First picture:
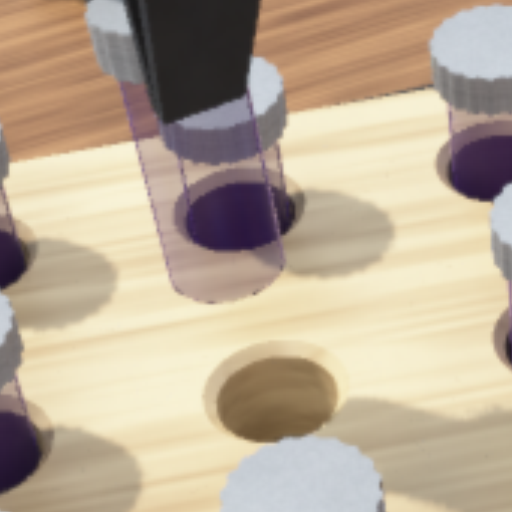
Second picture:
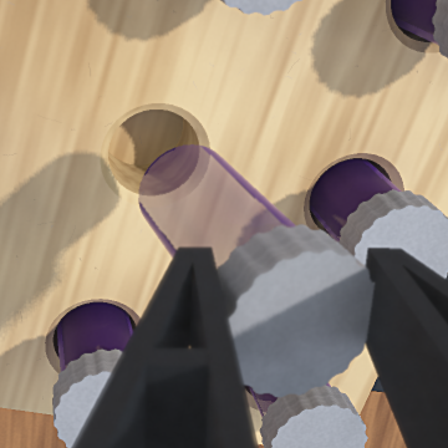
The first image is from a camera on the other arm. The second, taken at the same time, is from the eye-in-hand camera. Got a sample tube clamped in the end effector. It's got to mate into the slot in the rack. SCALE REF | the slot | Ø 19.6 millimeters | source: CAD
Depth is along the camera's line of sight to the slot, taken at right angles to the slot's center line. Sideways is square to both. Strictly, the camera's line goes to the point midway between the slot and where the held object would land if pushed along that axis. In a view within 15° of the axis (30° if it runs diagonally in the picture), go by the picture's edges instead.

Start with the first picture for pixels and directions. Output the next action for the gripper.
Tilt the sample tube's back end 2 degrees to the right and 8 degrees nearer to the camera, pivoting on its tip. Move the sample tube 3.9 mm to the right. Then slide it straight in.
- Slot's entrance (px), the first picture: (275,390)
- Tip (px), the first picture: (229,273)
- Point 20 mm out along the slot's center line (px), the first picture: (259,295)
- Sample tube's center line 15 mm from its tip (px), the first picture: (208,187)
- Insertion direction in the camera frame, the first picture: [0.08, 0.72, 0.69]
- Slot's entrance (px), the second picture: (155,156)
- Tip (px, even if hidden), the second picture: (183,188)
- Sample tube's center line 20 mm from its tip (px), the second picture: (227,238)
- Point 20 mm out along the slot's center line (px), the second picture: (173,195)
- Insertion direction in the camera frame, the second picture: [-0.14, -0.39, 0.91]
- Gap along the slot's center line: 25.7 mm
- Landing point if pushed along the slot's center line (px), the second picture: (159,139)
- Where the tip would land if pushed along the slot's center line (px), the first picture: (252,396)
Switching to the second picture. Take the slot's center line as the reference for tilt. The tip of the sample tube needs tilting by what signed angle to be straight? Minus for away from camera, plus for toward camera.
-4°
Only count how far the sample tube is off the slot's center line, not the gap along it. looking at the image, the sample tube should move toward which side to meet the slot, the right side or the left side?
the left side
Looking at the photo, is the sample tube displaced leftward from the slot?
No
